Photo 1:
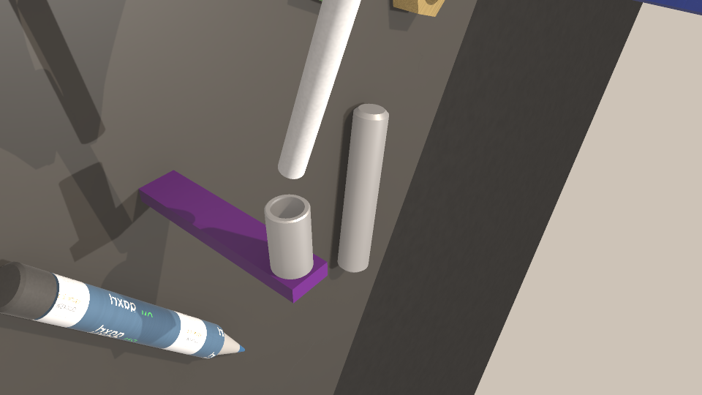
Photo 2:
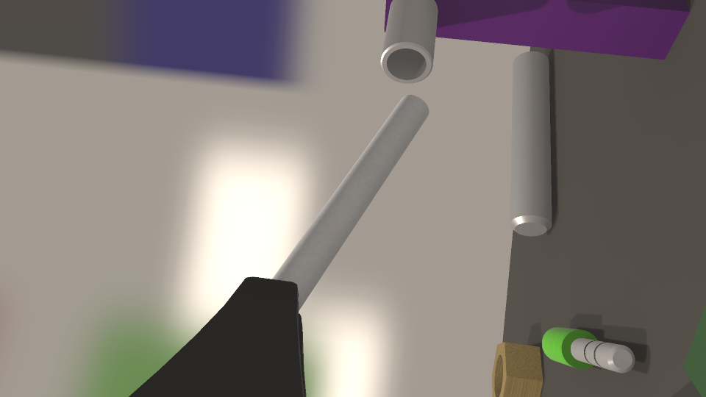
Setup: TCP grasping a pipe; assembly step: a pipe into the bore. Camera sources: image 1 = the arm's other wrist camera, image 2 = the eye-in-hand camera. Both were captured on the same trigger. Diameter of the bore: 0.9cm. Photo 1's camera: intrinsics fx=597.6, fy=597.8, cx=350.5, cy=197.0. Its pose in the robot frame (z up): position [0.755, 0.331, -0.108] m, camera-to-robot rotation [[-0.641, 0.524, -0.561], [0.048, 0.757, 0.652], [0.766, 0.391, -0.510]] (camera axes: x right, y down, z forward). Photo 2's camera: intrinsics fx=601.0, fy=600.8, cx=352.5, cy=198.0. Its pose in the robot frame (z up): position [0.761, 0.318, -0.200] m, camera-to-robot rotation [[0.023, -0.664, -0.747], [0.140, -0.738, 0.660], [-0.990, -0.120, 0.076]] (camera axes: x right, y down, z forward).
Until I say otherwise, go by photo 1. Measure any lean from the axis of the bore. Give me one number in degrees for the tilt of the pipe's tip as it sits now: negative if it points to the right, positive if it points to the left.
+14°

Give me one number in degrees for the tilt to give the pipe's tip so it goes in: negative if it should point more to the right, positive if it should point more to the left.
-14°

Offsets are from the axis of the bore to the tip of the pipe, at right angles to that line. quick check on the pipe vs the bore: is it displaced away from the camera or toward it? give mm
away from the camera, 6 mm

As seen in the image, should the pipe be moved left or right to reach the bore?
Left

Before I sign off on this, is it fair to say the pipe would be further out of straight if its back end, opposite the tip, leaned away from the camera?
No

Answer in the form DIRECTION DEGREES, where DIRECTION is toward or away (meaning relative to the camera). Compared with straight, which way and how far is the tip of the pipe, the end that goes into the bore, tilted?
away 15

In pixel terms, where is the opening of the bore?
(287, 207)

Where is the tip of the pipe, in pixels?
(291, 168)

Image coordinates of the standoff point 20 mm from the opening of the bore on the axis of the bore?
(281, 141)

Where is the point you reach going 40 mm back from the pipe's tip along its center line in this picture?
(328, 43)

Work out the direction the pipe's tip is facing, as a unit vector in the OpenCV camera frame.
[-0.27, 0.61, 0.75]

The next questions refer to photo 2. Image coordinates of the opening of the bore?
(406, 64)

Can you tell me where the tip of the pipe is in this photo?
(414, 107)

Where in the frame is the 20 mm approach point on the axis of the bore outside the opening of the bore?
(398, 127)

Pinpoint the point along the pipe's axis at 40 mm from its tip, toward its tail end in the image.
(324, 237)

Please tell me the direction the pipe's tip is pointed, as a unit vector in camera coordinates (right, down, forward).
[0.48, -0.69, 0.54]

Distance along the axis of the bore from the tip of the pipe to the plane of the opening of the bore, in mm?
8 mm

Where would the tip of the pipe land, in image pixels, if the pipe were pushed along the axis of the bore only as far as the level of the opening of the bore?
(417, 83)

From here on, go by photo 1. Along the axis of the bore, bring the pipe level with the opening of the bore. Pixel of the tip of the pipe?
(293, 193)

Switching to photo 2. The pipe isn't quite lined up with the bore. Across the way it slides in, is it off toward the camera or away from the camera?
away

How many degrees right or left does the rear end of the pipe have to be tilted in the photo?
20° right.

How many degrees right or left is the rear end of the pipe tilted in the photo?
20° left.
